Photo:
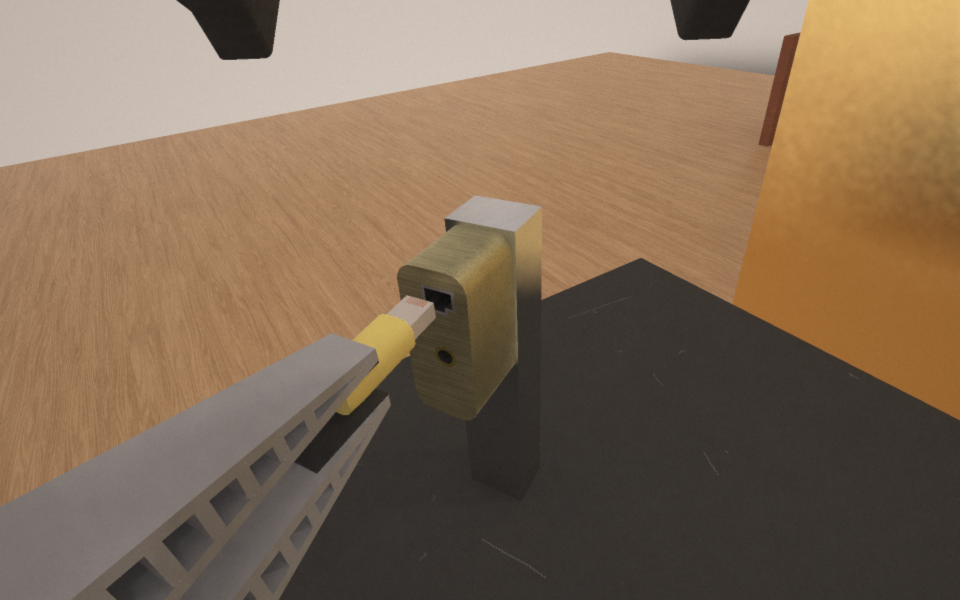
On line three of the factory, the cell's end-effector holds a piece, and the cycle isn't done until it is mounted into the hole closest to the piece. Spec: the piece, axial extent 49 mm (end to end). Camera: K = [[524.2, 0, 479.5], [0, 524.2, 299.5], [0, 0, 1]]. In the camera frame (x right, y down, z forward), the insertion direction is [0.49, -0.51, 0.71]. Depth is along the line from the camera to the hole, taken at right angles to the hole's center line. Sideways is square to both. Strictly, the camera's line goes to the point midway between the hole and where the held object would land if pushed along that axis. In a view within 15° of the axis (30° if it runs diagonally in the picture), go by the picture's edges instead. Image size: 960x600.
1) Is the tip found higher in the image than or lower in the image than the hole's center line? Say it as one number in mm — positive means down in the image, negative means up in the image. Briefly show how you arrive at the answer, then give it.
Tip at (421,306), hole at (438,298)
Gap along the axis ≈ 8.2 mm
Pushed straight in, it lands at (434,294)
Its miss has a component of 5.6 px up in the image
Scale that way ≈ 2.69 px/mm
Offset = 5.6 / 2.69 = 2.1 mm
So: -2.1
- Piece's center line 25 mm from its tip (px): (378,348)
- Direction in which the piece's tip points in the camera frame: [0.49, -0.55, 0.68]
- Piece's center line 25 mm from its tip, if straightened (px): (378,345)
